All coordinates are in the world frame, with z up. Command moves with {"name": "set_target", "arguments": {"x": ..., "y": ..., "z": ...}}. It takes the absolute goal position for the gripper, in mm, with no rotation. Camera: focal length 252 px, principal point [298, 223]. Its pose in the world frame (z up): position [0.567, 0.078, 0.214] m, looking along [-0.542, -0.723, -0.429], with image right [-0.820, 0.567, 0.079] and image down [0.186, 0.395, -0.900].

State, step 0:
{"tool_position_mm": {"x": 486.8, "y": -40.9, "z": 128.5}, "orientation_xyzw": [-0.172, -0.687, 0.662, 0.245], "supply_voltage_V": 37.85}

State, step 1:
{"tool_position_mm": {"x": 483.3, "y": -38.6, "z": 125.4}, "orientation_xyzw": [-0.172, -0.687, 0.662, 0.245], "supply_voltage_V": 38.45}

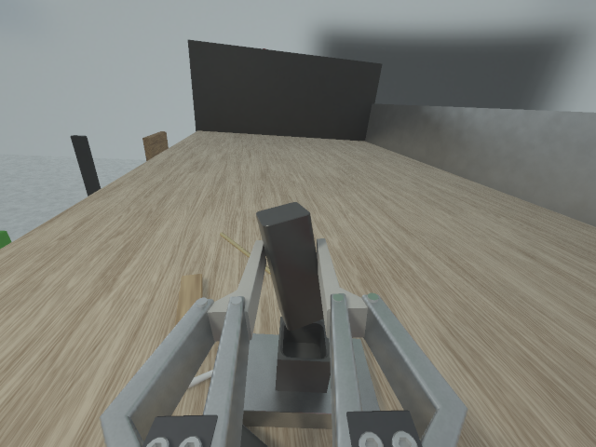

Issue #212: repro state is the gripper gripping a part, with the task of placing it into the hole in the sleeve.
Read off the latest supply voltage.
38.45 V
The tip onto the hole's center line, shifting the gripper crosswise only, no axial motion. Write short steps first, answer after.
Now at {"x": 483.3, "y": -38.6, "z": 125.4}
Move by {"x": -4.0, "y": 2.0, "z": 0.0}
x: 483.3 - 4.0 = 479.3
y: -38.6 + 2.0 = -36.6
z: 125.4 + 0.0 = 125.4
Answer: {"name": "set_target", "arguments": {"x": 479.3, "y": -36.6, "z": 125.4}}
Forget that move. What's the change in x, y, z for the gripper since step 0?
{"x": -3.5, "y": 2.3, "z": -3.1}
